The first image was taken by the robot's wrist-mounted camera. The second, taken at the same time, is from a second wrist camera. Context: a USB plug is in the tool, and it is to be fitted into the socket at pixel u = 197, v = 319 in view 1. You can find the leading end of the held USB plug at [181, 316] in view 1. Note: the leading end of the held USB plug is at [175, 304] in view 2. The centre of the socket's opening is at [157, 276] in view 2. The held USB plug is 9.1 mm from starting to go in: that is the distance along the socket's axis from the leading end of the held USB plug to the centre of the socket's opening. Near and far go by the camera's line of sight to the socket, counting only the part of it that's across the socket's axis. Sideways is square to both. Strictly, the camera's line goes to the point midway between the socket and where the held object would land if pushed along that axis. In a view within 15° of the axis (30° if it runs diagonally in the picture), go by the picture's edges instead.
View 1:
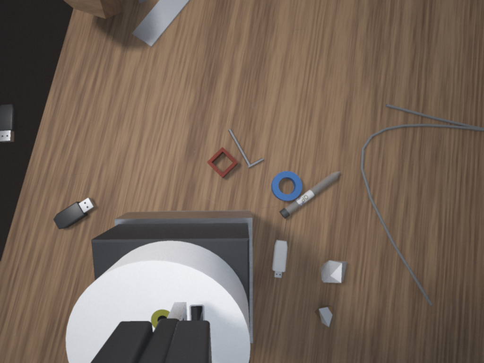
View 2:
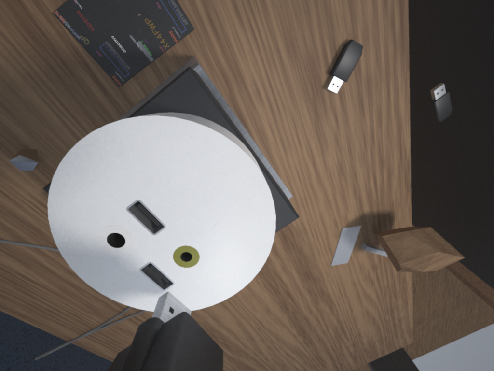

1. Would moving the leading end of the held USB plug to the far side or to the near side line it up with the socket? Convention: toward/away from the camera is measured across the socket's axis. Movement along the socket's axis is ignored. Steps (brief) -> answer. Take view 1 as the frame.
View 1: leading end at [181, 316], socket at [197, 319]
View 2: leading end at [175, 304], socket at [157, 276]
Let g be the gap along the axis, d the offset away from view 1's camera, and s the offset to the right in view 1
s ≈ -6.3 mm
In view 1 it looks 0.2 mm out along the axis: 0.63 g + 0.78 d + 0.04 s = 0.2
In view 2 it looks 6.7 mm out along the axis: 0.68 g - 0.54 d + 0.49 s = 6.7
Solving: g = 9.0 mm, d = -6.7 mm
So: Far side

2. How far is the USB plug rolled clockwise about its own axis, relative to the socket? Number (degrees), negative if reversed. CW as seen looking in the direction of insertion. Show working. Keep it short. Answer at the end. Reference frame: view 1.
Across its leading end, its midline runs from [174, 316] to [187, 316]
Matched to the socket, that would run from [174, 316] to [187, 316]
So it's rolled about 0°
So: 0
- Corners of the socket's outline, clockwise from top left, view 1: [190, 305], [202, 305], [203, 333], [191, 333]
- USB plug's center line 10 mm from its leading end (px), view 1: [173, 338]
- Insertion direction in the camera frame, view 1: [0.00, -0.12, 0.99]
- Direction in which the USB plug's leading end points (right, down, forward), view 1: [0.00, -0.12, 0.99]
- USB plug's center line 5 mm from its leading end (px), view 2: [172, 316]
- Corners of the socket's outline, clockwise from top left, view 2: [140, 269], [150, 262], [173, 283], [163, 290]
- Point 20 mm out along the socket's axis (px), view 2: [138, 324]
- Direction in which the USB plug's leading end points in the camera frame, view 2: [-0.08, -0.34, 0.94]
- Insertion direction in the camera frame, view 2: [-0.08, -0.34, 0.94]
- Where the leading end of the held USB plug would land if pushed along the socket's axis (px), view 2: [180, 285]
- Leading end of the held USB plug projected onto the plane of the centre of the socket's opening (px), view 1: [186, 301]
